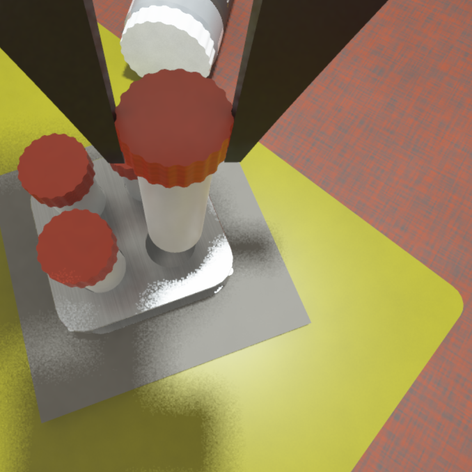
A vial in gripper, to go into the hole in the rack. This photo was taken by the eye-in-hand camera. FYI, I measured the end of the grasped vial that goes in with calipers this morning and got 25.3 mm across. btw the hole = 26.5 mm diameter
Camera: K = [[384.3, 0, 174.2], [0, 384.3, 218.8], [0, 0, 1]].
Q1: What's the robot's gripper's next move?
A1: Tilt the vial's top 3° left and 4° to the near side, pivoting on its leading end. Move the vial 3.8 mm left. Then push it straight in.
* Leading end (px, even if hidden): [175, 227]
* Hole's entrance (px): [170, 242]
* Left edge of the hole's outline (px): [145, 247]
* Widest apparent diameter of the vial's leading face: 49 px
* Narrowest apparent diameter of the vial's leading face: 45 px
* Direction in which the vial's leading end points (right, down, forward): [0.00, 0.38, 0.93]
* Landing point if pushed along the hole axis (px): [177, 240]
